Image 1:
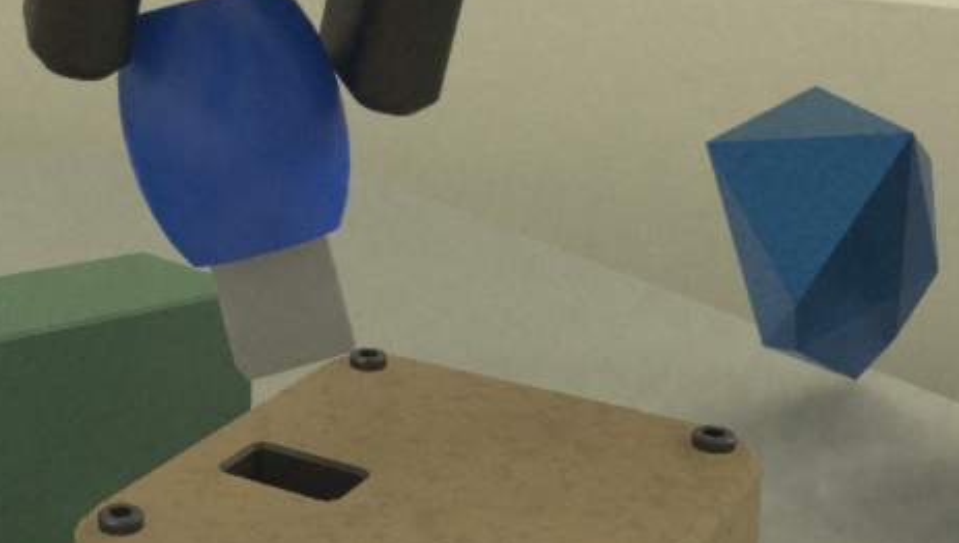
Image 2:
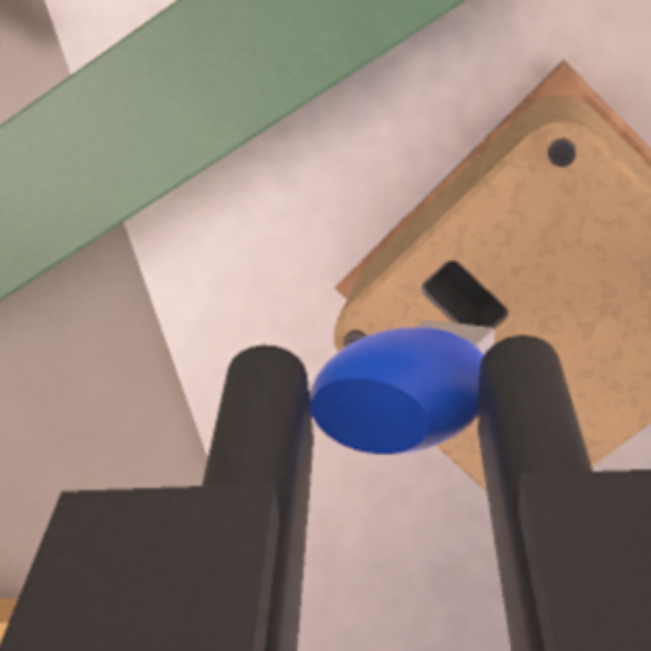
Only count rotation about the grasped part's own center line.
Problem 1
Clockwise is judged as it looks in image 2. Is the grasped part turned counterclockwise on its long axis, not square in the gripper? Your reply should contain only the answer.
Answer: No
